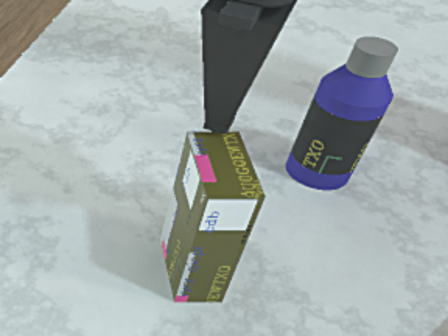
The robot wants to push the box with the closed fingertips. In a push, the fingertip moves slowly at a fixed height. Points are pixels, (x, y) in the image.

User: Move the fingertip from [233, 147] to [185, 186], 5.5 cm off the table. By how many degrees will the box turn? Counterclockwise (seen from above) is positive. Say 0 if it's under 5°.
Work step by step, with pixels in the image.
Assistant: In the image, it goes mostly left.
The center of mass is at [205, 220]. Projected to the push's height, it's at [208, 209].
The push's line passes above the center of mass.
Pushing left, above the center of mass, turns it counterclockwise.
Answer: 25
